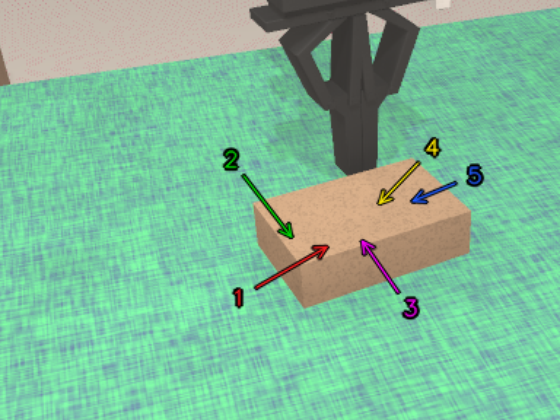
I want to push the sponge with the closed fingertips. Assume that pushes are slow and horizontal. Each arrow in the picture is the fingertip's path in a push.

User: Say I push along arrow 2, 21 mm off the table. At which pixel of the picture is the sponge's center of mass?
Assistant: [362, 228]

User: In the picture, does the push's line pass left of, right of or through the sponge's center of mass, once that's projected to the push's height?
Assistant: Left of it

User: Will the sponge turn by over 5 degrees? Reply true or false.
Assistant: true
